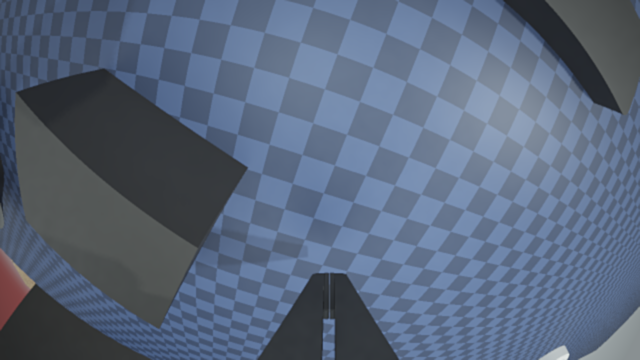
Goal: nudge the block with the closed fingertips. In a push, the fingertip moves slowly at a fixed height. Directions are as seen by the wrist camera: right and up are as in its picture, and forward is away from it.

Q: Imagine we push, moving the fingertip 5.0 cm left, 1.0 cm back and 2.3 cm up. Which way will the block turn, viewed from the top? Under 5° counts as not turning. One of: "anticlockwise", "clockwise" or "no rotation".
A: no rotation

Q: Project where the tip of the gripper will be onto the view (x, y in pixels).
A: (188, 218)
